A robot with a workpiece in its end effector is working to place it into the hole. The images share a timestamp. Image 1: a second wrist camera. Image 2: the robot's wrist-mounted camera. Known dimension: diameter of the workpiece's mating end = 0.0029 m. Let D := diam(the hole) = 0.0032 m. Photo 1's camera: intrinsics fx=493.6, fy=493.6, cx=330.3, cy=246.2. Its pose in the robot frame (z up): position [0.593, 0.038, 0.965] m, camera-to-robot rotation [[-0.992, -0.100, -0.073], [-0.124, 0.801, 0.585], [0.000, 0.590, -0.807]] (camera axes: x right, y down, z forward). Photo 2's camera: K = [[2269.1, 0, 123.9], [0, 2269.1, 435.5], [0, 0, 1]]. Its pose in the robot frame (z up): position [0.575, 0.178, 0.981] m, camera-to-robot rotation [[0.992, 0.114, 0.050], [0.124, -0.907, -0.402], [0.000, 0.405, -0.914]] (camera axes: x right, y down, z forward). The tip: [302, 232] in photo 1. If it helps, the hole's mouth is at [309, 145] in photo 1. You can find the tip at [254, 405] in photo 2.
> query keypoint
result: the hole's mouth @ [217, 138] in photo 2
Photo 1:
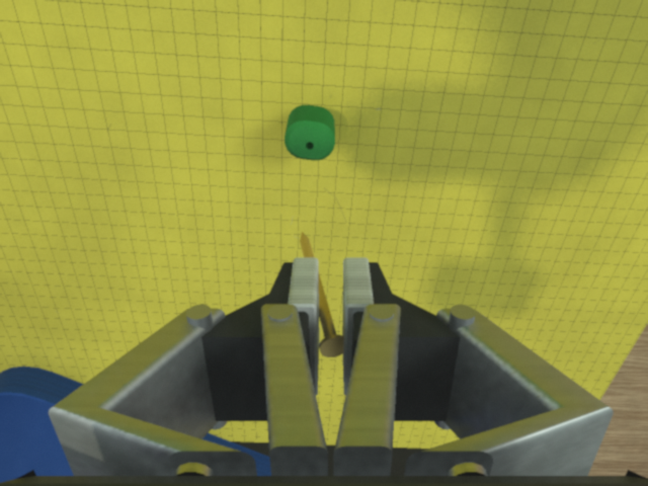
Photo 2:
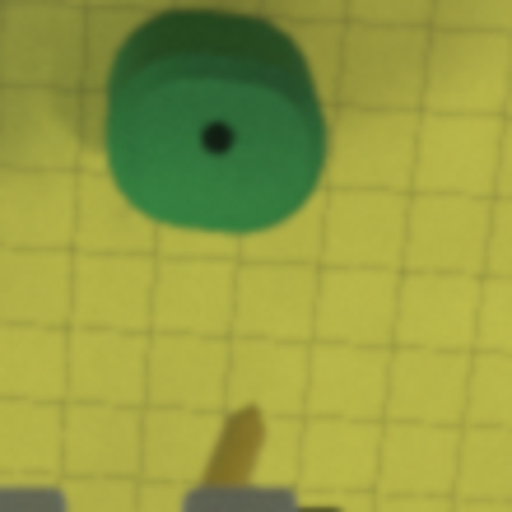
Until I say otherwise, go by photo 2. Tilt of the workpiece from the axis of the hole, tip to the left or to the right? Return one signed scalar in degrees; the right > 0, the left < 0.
11

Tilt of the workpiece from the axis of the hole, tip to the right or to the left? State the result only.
right

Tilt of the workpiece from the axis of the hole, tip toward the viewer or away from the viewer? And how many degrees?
away, 2°
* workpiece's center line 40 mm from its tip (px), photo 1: [328, 329]
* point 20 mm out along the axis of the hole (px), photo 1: [307, 169]
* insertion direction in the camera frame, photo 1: [0.00, -0.59, 0.81]
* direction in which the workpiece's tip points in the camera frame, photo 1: [-0.20, -0.58, 0.79]
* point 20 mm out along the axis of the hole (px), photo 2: [226, 208]
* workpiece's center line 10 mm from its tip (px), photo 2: [230, 468]
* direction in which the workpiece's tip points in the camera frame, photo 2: [0.20, -0.39, 0.90]
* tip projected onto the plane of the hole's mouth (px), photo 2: [218, 139]
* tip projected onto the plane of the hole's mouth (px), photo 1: [309, 145]
